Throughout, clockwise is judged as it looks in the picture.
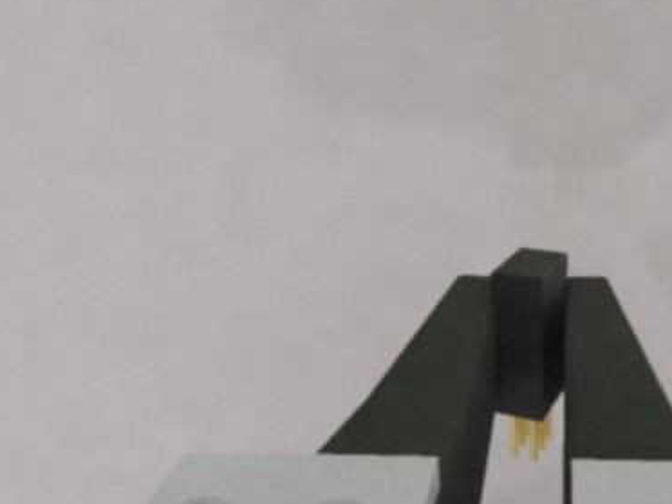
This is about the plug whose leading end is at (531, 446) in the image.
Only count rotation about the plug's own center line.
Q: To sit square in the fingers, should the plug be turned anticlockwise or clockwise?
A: Anticlockwise
